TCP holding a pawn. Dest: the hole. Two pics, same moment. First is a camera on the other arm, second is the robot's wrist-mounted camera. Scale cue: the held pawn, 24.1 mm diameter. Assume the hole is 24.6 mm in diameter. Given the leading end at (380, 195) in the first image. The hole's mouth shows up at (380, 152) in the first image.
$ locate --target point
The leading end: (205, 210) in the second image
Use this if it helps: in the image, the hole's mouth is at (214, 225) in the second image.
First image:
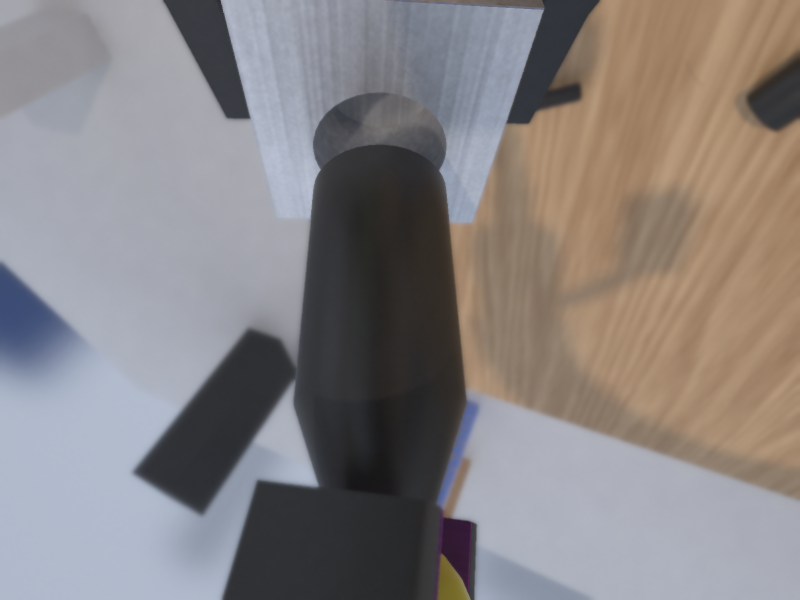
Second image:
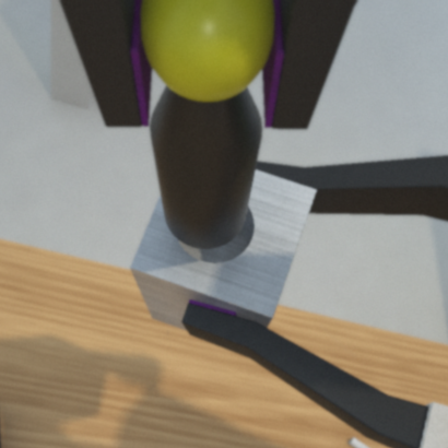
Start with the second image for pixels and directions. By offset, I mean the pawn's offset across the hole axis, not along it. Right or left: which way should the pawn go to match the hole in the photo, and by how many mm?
Right, 2.9 mm
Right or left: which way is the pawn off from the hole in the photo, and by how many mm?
Left, 2.9 mm
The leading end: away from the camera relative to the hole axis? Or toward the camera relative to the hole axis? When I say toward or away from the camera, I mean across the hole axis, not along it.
Away
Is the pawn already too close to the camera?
No
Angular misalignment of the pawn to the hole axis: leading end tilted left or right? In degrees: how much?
Left, 0.2°
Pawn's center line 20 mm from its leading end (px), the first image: (380, 288)
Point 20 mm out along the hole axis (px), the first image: (380, 238)
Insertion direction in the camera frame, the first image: [-0.02, -0.87, 0.49]
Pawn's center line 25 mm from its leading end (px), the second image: (205, 164)
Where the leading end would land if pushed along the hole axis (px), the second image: (205, 222)
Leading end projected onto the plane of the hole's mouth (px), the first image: (380, 165)
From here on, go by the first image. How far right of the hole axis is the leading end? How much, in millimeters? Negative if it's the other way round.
0.0
